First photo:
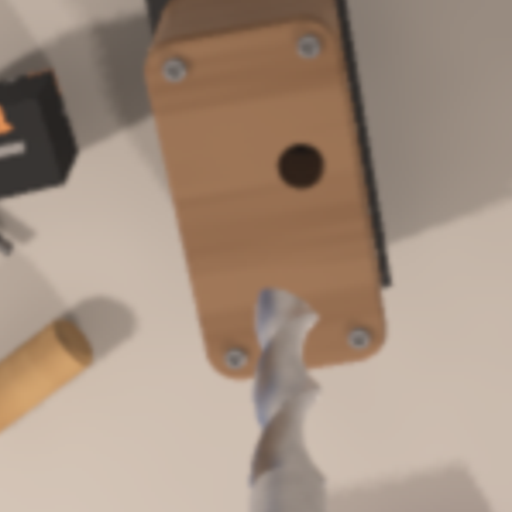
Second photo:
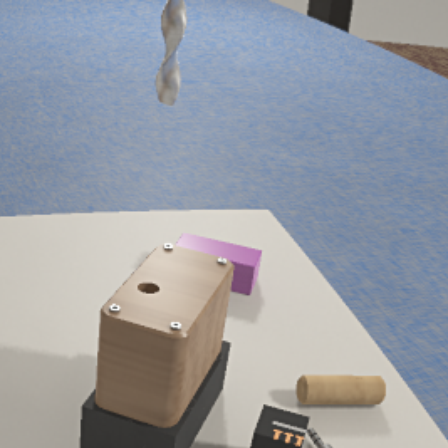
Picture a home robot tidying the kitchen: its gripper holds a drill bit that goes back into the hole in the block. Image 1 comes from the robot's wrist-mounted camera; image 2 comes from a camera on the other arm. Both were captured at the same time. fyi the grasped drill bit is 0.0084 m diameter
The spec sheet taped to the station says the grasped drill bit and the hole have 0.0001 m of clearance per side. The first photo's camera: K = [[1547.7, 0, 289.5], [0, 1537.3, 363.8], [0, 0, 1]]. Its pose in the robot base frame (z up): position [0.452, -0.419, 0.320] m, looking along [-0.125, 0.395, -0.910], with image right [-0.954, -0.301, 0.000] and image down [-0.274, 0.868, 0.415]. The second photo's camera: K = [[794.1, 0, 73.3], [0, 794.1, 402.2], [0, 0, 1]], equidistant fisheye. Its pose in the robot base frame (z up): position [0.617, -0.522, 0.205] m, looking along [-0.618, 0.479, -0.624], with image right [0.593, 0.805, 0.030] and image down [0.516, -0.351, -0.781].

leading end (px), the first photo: (287, 306)
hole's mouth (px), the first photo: (301, 166)
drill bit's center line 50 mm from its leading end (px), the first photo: (288, 502)
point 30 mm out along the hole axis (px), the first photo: (302, 221)
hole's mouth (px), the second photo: (148, 287)
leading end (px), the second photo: (166, 102)
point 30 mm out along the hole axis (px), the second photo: (155, 217)
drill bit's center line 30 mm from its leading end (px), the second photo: (174, 15)
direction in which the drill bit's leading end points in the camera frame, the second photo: [-0.05, 0.80, 0.60]
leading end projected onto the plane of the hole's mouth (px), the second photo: (149, 293)
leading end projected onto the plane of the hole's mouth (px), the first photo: (287, 147)
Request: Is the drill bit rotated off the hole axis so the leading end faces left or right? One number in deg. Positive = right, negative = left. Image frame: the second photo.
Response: -1
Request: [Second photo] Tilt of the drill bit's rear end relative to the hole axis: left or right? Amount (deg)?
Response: right, 1°
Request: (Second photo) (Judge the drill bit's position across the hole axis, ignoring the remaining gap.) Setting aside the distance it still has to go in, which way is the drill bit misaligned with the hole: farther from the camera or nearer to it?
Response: Nearer
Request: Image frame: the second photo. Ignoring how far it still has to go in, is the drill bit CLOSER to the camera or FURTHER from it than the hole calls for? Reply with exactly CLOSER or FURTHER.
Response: CLOSER
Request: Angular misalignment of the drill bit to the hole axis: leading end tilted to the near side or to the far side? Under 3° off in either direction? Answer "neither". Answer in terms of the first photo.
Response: neither
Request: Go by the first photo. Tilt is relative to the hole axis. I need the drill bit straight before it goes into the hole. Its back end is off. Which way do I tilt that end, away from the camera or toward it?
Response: Toward the camera.
